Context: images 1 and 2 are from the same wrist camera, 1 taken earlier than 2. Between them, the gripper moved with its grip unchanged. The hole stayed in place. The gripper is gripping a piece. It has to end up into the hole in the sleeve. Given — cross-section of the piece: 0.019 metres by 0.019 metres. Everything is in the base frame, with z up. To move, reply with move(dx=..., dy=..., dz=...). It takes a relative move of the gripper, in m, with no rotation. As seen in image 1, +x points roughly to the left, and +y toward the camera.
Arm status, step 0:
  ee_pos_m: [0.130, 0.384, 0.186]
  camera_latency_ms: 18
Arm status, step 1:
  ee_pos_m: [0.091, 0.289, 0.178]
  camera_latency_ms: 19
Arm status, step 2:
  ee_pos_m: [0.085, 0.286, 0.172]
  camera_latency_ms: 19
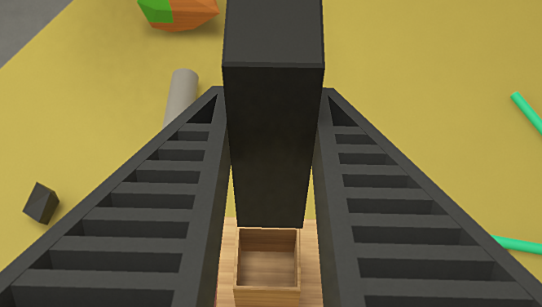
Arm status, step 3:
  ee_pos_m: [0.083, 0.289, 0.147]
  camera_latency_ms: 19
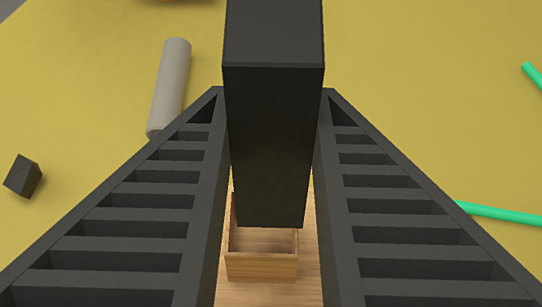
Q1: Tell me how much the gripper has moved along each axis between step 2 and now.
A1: [-0.002, 0.003, -0.025]
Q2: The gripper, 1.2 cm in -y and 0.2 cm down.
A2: move(dx=0.000, dy=-0.012, dz=-0.002)
